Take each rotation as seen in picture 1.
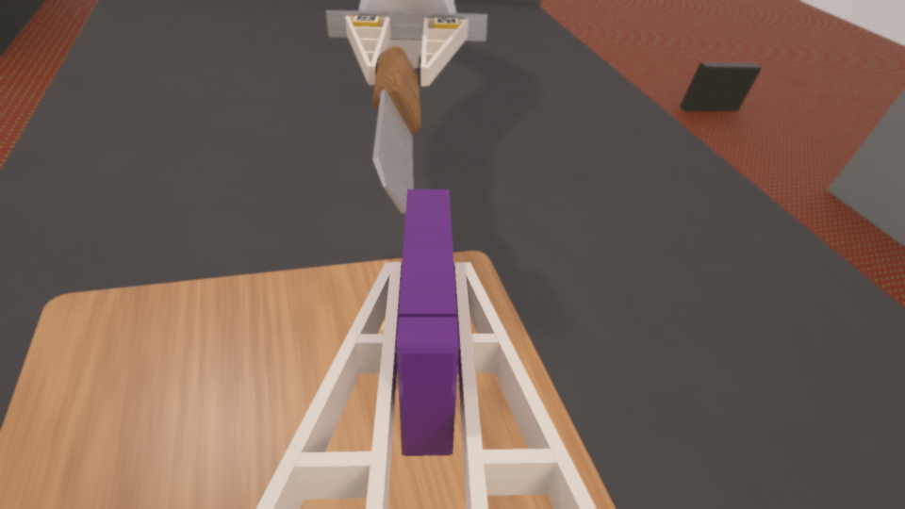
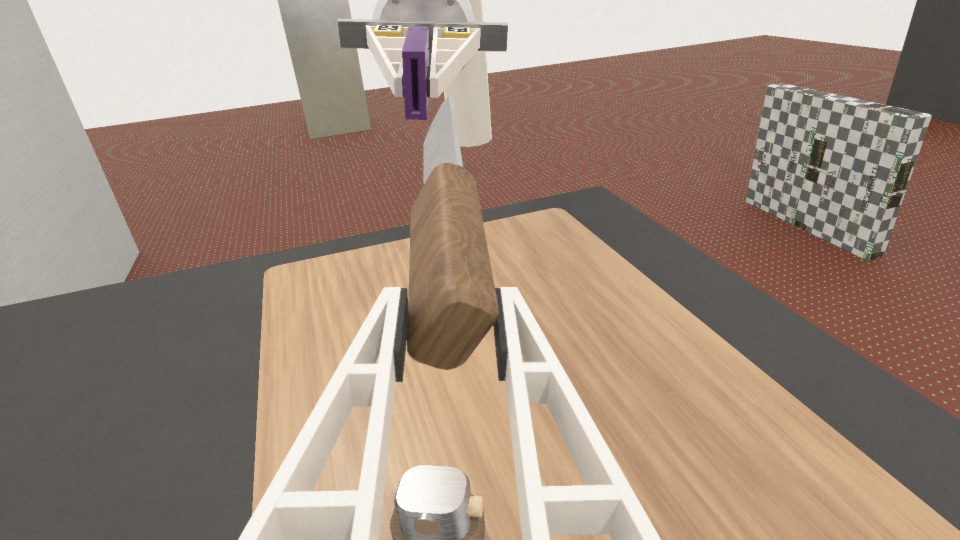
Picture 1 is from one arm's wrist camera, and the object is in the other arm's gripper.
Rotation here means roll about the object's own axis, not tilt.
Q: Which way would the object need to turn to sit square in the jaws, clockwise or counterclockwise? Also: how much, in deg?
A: clockwise, 28°
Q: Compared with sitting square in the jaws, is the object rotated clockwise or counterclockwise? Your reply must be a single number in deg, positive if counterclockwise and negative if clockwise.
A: 28
